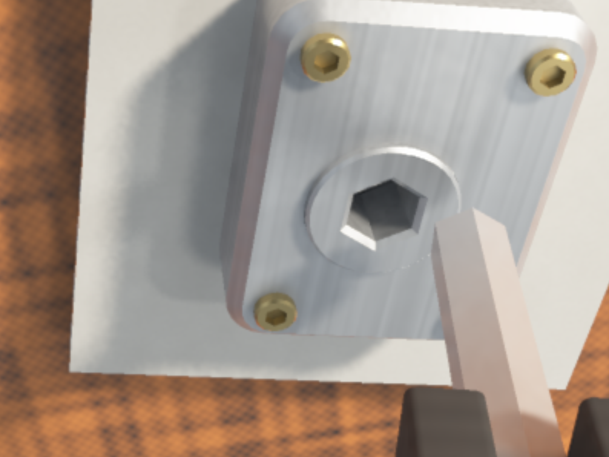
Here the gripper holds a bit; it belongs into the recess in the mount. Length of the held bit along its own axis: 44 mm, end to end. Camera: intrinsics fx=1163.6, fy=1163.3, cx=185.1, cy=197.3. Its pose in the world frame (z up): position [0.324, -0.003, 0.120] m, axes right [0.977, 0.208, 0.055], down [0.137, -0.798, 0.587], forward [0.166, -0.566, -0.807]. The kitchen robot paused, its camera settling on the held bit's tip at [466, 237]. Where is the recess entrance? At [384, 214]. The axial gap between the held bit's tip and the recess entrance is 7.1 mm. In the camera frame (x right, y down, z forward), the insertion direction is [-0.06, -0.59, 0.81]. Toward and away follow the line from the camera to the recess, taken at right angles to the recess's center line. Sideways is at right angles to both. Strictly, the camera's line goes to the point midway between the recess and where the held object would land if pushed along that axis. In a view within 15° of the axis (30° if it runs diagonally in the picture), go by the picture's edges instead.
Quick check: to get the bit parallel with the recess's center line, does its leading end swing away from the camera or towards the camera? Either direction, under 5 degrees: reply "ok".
towards
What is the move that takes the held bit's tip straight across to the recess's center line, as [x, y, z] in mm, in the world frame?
[-6.4, -3.4, 0.0]
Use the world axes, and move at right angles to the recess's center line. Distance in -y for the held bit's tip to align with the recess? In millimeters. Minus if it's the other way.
3.4
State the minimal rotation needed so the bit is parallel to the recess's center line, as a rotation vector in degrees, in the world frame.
[2, 9, 0]
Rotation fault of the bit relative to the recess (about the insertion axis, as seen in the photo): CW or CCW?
CCW
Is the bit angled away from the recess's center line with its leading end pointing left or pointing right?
right
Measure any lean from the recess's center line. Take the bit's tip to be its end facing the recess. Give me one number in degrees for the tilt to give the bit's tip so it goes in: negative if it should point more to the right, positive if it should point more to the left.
+6°
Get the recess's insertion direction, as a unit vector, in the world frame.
[0.00, 0.00, -1.00]
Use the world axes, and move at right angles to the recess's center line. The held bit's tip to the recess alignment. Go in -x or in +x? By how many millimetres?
6.4 mm -x
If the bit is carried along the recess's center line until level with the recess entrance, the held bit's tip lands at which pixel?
[450, 197]
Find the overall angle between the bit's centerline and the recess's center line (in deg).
9
